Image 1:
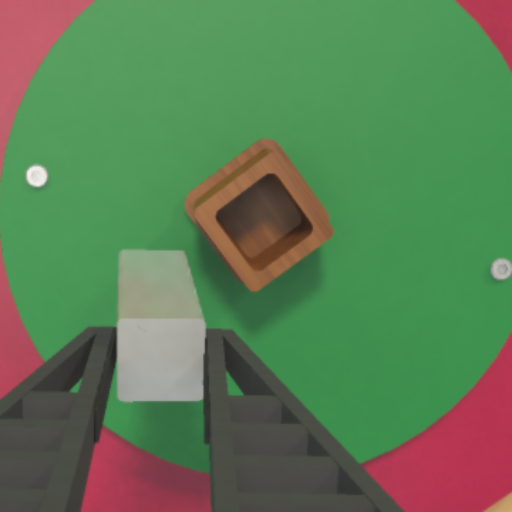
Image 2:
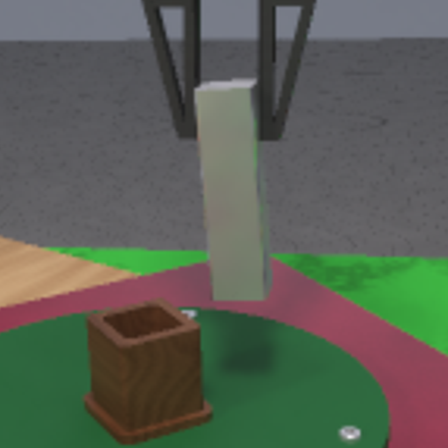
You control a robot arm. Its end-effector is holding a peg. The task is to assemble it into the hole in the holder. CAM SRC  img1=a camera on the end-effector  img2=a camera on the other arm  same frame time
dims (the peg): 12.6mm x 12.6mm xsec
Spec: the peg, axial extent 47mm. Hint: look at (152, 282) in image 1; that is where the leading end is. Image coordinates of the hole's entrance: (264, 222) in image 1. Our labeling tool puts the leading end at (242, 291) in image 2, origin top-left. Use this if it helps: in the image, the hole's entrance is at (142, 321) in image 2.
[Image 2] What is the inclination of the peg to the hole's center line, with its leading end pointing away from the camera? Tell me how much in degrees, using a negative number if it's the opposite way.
-5.0
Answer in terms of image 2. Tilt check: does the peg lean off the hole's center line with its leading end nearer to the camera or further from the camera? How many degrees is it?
nearer, 5.0 deg
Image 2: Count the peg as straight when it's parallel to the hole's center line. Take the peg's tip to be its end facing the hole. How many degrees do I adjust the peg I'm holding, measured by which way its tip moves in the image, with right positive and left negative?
-3.0°
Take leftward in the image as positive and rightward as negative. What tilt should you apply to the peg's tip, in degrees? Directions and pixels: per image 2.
3.0°
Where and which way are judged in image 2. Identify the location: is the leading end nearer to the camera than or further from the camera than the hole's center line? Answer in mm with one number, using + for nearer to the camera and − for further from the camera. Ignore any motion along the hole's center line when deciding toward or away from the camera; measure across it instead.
-7.4
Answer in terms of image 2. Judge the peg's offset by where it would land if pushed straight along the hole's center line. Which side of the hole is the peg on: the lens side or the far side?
the far side
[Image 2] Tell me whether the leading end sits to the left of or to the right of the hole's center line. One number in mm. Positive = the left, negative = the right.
-22.9
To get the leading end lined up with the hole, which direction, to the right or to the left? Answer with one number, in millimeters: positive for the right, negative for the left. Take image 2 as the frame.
-22.9
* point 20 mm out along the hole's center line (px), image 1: (272, 234)
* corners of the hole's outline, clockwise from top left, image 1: (211, 214), (272, 169), (316, 230), (255, 274)
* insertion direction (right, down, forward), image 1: [-0.01, -0.22, 0.98]
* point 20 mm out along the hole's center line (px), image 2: (137, 237)
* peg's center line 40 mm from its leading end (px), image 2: (229, 118)
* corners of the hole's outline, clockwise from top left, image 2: (100, 317), (156, 303), (185, 325), (126, 340)
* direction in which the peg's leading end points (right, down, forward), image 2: [0.09, 0.95, 0.28]
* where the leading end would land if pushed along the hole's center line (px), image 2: (243, 304)
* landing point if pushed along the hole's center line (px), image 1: (152, 279)
